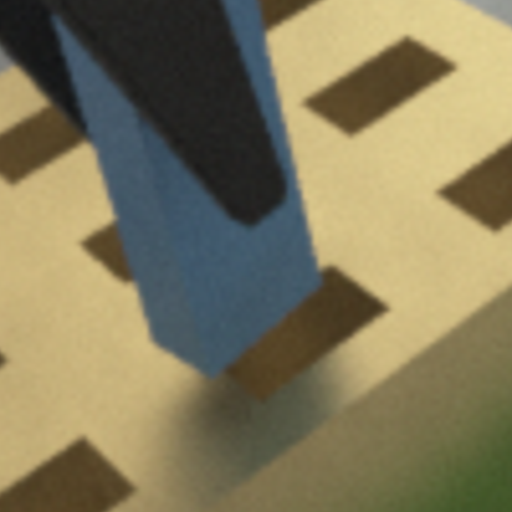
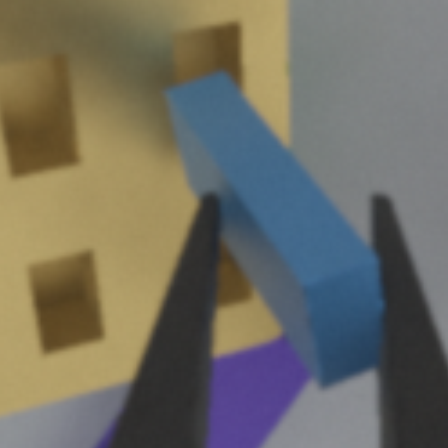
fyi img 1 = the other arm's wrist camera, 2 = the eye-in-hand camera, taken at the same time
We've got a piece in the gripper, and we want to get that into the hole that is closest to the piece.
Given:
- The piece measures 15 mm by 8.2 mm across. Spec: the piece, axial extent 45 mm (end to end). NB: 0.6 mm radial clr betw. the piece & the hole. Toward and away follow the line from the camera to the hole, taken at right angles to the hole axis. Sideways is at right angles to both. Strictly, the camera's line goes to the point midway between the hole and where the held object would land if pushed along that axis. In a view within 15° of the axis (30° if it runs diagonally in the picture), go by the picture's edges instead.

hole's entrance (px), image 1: (297, 330)
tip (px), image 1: (238, 314)
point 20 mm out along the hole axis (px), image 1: (259, 174)
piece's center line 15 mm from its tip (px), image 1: (207, 196)
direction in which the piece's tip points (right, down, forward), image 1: [0.15, 0.83, 0.54]
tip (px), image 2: (204, 128)
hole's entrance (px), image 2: (210, 82)
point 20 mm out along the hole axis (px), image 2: (265, 152)
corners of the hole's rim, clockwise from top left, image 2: (171, 33), (240, 20), (245, 128), (180, 142)
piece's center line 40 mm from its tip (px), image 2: (327, 297)
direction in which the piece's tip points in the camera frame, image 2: [-0.39, -0.53, 0.76]
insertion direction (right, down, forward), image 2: [-0.39, -0.53, 0.76]
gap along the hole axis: 4.0 mm
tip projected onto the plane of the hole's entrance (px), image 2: (195, 115)
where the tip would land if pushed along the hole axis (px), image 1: (246, 343)

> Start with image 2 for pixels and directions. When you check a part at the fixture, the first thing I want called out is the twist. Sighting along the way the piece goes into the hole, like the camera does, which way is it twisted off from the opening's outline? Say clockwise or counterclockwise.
counterclockwise

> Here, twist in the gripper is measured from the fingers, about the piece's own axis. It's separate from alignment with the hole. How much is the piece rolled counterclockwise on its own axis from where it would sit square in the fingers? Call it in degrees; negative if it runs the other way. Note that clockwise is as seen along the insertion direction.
+9

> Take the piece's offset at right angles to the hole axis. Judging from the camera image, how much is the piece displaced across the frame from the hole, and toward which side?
4.3 mm toward the left

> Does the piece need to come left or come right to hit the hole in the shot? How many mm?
Right, 4.3 mm

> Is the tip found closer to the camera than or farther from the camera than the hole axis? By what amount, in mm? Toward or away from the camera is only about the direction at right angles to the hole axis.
farther, 2.7 mm

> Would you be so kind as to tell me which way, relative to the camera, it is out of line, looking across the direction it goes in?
Away from the camera

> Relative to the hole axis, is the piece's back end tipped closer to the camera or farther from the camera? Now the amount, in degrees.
0 deg
